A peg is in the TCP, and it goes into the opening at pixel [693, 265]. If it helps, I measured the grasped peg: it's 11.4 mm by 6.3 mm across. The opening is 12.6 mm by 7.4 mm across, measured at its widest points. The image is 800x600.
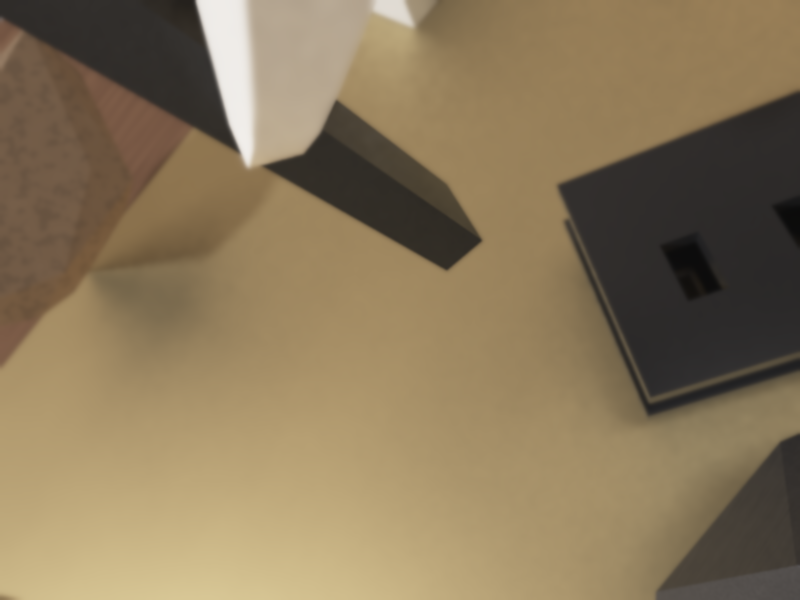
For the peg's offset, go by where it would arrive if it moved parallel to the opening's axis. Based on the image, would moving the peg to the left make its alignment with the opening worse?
Yes
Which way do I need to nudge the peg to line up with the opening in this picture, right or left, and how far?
Right, 35.5 mm
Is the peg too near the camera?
Yes
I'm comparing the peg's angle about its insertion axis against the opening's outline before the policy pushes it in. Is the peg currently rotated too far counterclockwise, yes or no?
Yes.
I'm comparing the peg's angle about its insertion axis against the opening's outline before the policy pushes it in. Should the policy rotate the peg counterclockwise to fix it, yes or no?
No.
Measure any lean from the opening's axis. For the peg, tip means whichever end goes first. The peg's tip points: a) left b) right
b
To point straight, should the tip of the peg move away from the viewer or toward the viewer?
toward
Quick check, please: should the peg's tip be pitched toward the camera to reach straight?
Yes
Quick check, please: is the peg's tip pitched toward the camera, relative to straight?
No
